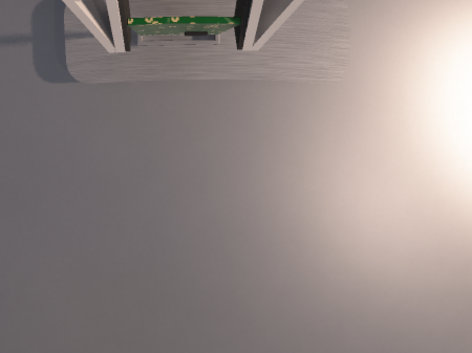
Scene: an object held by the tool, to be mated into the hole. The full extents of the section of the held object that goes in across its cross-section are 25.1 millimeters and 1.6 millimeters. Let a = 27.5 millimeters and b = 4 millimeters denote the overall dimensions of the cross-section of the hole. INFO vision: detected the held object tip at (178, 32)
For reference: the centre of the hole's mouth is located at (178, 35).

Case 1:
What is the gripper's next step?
It's lined up and straight, so guide it straight in.
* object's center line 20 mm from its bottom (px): (180, 28)
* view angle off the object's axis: 4 deg
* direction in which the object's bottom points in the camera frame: [0.00, -0.41, 0.91]
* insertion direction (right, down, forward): [0.00, -0.41, 0.91]
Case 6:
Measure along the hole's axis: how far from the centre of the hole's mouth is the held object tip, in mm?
Can't tell exactly when looking along the axis: roughly 6 to 24 mm. A look from the side would help.
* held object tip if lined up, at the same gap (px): (179, 32)
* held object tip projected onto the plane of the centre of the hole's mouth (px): (177, 35)
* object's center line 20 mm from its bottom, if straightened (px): (180, 28)
